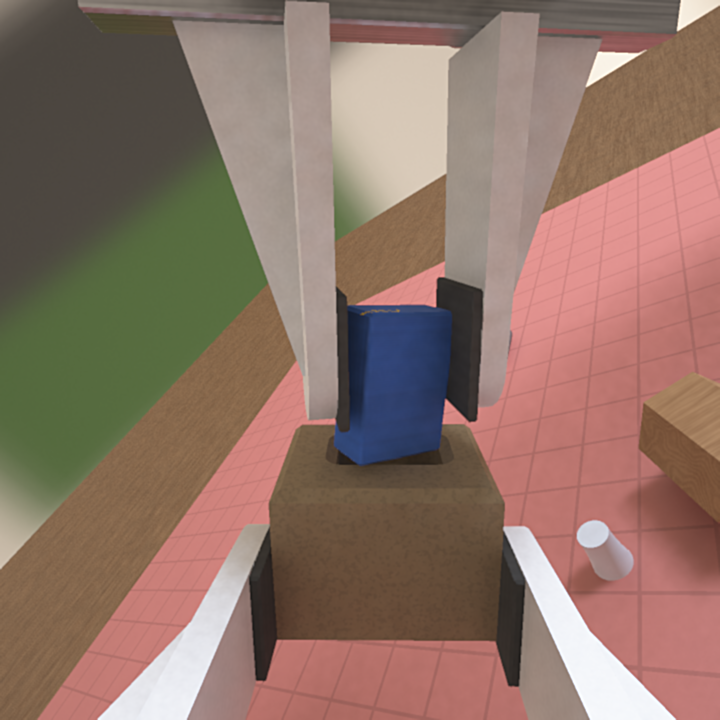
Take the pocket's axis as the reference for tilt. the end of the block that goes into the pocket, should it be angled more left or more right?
right
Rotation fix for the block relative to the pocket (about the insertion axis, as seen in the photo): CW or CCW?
CW
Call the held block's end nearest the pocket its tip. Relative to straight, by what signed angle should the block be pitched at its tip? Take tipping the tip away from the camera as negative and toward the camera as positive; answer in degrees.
-2°
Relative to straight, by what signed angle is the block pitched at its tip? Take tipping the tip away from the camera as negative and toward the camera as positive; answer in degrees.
+2°
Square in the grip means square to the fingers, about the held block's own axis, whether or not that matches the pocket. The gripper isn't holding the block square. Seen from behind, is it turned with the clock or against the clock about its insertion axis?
It's turned against the clock.
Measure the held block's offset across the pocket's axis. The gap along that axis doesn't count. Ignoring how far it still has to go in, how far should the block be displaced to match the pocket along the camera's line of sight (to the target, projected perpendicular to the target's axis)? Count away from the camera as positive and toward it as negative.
+3.2 mm
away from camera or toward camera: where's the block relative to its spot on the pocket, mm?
toward camera, 3.2 mm
